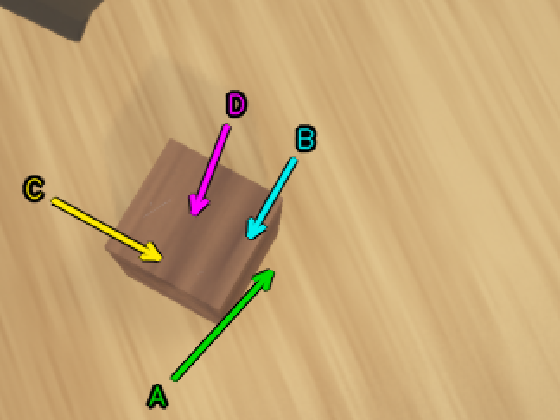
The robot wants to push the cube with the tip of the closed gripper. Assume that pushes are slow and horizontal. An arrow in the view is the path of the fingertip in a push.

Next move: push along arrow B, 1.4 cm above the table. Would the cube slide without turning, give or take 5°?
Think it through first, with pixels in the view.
The push goes from (293, 160) to (250, 235).
In the view, it goes mostly down.
The center of mass is at (199, 239).
The push's line passes right of the center of mass.
Pushing down, right of the center of mass, turns it clockwise.
Answer: No
